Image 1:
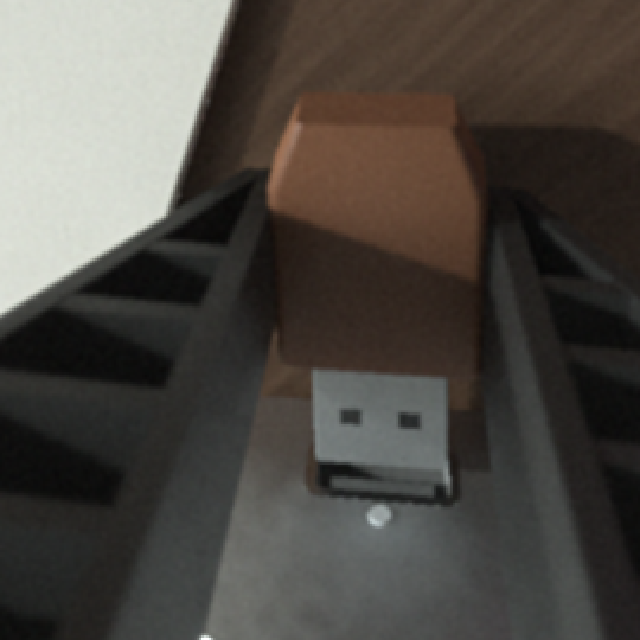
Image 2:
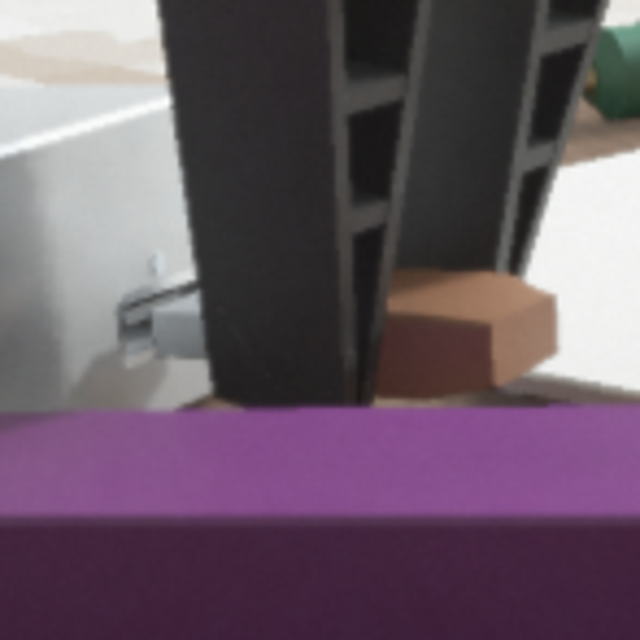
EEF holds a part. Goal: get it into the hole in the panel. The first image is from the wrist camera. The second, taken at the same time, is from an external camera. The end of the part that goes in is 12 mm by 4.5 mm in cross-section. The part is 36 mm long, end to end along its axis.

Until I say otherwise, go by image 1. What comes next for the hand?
It's lined up and straight, so guide it straight in.
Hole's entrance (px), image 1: (382, 472)
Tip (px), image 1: (381, 449)
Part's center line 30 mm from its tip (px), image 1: (376, 172)
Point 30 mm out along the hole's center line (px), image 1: (377, 202)
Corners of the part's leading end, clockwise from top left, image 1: (319, 426), (445, 436), (447, 472), (315, 462)
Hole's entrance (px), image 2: (161, 317)
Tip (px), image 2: (186, 319)
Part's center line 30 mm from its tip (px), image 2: (466, 336)
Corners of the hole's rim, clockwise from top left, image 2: (122, 306), (194, 278), (199, 327), (126, 357)
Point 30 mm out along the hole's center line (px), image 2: (438, 333)
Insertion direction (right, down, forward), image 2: [-0.84, -0.05, 0.54]
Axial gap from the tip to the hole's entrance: 3 mm
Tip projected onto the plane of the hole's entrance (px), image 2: (161, 318)
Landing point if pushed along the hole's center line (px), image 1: (381, 471)
